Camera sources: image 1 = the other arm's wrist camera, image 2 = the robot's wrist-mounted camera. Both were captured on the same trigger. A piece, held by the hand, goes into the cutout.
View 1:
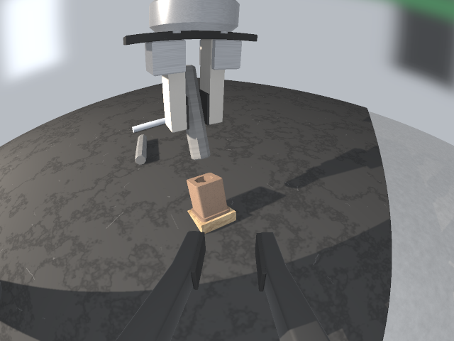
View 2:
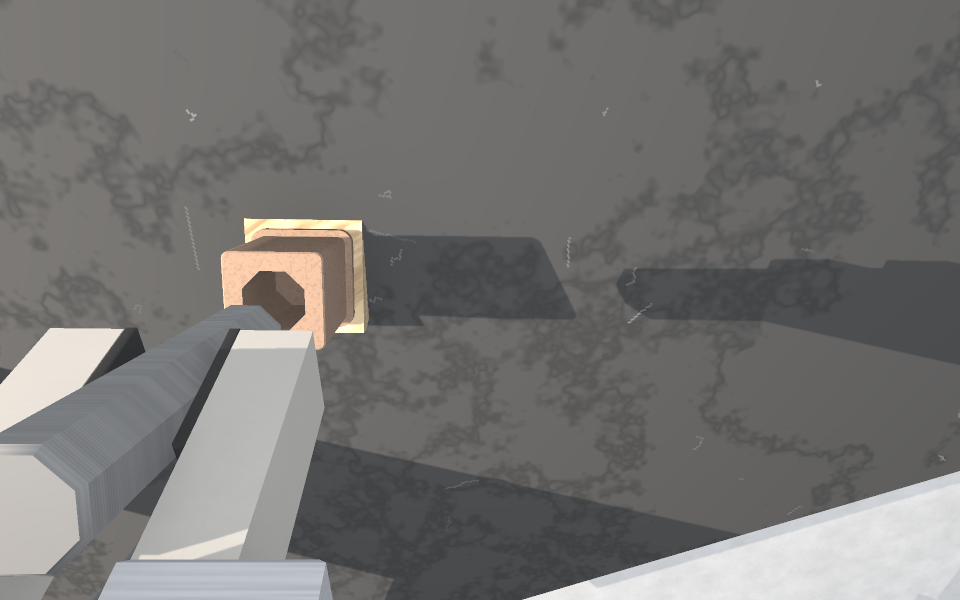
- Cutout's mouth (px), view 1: (203, 178)
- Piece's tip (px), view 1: (201, 157)
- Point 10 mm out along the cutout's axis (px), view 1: (201, 168)
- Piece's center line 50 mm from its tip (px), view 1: (190, 98)
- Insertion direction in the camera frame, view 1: [0.15, 0.94, 0.30]
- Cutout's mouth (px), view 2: (273, 301)
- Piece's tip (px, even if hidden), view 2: (248, 337)
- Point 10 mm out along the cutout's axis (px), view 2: (261, 311)
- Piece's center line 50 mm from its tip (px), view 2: (138, 420)
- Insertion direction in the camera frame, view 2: [-0.02, -0.21, 0.98]
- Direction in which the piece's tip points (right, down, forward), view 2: [-0.03, -0.17, 0.99]
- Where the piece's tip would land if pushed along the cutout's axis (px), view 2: (274, 315)
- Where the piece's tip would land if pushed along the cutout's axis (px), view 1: (205, 179)
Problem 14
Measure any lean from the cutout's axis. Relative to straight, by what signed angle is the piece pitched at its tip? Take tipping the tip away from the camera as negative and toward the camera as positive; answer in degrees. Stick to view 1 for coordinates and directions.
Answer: +2°
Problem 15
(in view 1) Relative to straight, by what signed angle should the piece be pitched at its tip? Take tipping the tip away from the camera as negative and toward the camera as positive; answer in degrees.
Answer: -2°
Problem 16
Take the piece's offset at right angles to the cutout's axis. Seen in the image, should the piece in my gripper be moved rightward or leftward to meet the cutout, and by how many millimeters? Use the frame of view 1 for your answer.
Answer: Leftward, 1 mm
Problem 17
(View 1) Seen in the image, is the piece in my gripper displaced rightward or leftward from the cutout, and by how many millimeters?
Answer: Rightward, 1 mm
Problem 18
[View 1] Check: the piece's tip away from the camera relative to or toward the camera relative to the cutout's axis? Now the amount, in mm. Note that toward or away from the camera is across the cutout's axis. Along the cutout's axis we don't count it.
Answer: Toward, 3 mm
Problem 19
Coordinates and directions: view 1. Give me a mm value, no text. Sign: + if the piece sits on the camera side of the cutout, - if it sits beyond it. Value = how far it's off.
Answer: 3
